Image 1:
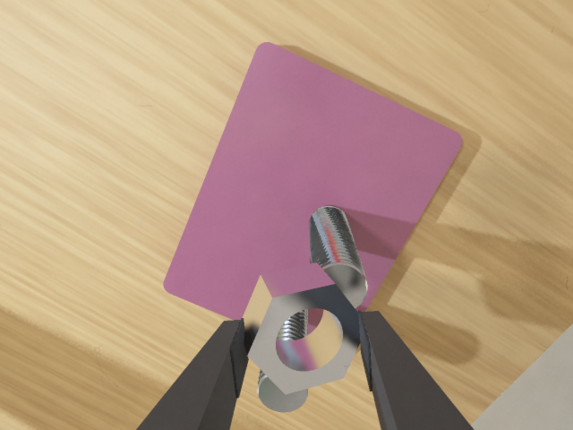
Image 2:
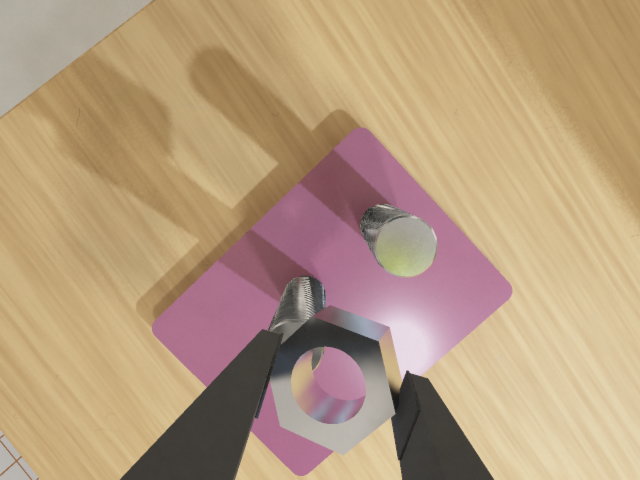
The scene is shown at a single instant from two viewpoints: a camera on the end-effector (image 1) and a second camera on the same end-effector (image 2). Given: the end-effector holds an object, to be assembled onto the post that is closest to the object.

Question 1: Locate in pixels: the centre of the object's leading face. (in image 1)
(294, 312)

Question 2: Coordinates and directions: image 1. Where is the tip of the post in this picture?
(339, 288)

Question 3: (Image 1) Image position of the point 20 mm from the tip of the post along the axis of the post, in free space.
(343, 314)

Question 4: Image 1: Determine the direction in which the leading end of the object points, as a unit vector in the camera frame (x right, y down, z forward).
[-0.25, -0.25, 0.93]

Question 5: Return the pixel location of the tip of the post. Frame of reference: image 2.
(292, 350)

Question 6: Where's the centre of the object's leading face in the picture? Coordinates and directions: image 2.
(344, 366)

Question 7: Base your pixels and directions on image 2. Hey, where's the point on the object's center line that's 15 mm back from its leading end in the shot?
(332, 379)

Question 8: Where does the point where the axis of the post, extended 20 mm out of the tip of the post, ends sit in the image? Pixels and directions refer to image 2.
(287, 371)

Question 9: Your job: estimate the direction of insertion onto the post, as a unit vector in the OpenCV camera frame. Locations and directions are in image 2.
[0.02, -0.13, 0.99]

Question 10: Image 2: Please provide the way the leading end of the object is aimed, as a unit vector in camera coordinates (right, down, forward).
[0.31, -0.04, 0.95]

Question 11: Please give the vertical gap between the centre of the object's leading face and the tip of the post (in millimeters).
10.3 mm

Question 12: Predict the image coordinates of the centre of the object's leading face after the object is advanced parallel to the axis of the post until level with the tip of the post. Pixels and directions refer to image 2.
(343, 355)

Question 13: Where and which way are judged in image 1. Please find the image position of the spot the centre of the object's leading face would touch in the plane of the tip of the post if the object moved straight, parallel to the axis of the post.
(294, 300)

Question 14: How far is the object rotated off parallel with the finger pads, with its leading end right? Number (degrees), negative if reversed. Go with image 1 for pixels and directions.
-17.0

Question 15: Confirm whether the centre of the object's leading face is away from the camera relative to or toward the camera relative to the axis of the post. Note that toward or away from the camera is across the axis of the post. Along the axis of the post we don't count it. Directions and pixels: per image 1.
away

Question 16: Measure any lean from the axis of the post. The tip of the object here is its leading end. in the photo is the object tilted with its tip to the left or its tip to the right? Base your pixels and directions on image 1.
left

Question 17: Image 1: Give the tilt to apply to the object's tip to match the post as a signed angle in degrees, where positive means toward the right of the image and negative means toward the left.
+17.1°
